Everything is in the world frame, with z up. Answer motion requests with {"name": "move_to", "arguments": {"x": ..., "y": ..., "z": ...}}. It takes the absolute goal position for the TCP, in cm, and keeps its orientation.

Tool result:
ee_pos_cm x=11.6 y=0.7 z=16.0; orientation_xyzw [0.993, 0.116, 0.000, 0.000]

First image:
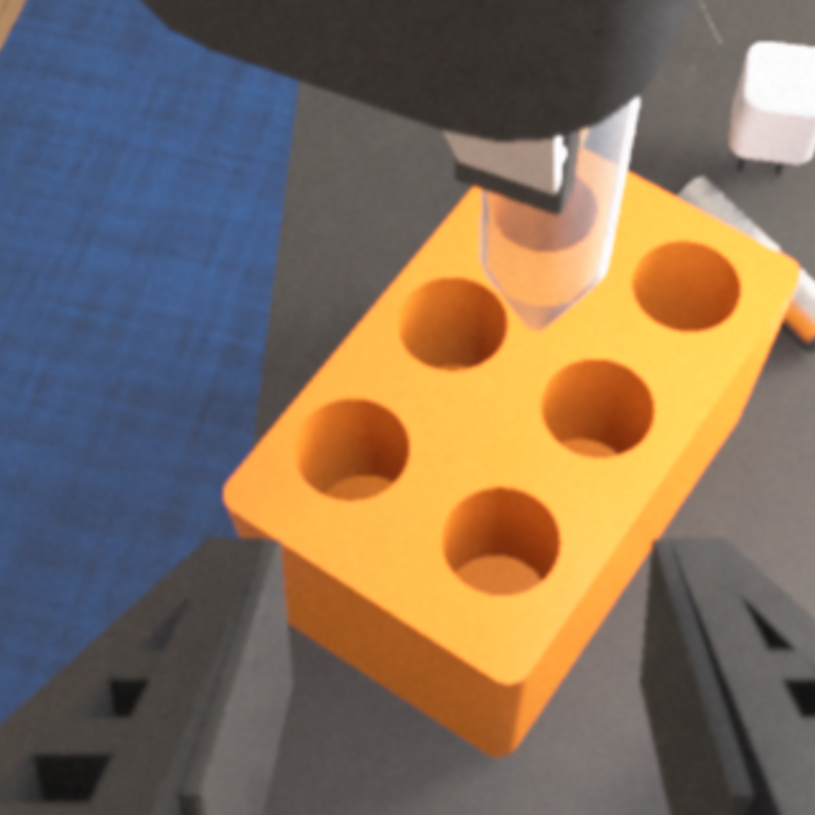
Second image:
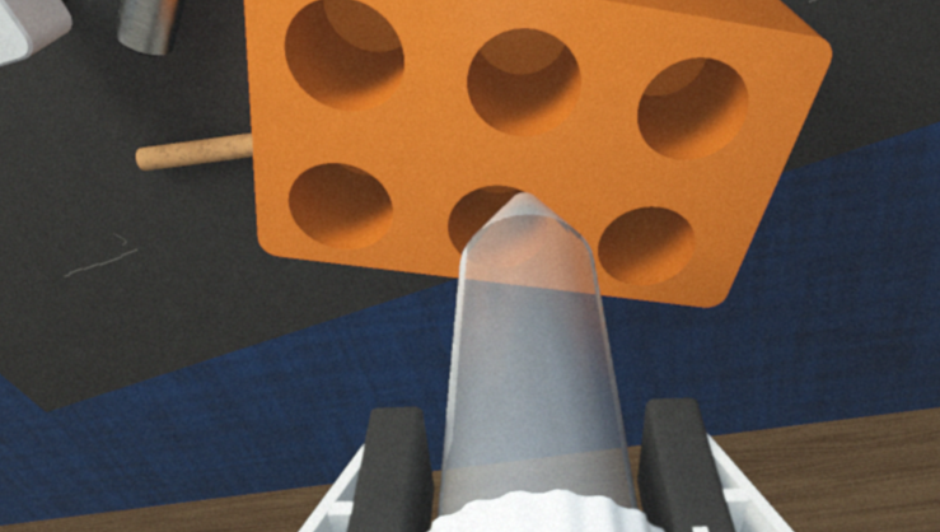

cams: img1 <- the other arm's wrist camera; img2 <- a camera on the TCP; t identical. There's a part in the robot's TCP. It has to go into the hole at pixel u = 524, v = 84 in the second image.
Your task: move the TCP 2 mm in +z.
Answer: {"name": "move_to", "arguments": {"x": 11.6, "y": 0.7, "z": 16.2}}
